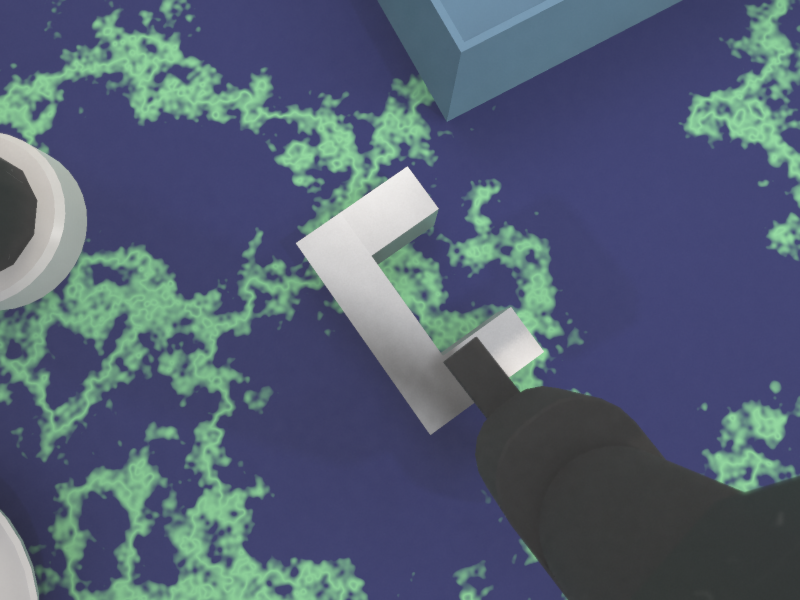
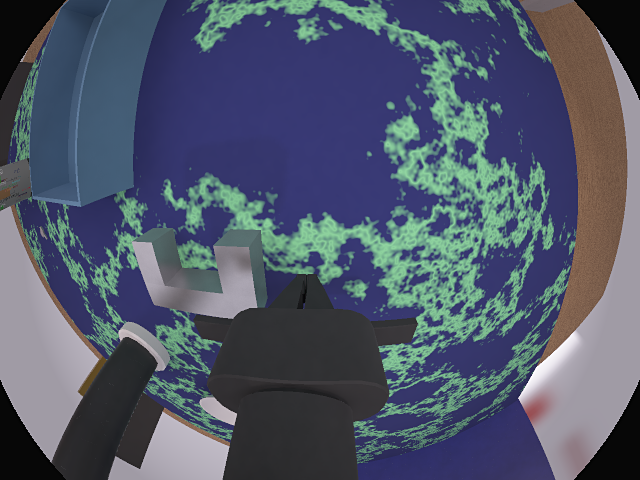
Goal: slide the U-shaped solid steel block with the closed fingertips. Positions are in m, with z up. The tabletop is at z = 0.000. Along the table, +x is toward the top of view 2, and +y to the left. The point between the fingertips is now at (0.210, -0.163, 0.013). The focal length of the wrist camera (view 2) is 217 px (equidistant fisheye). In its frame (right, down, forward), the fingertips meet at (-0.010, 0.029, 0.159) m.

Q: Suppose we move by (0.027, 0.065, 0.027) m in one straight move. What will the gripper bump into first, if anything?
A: The U-shaped solid steel block
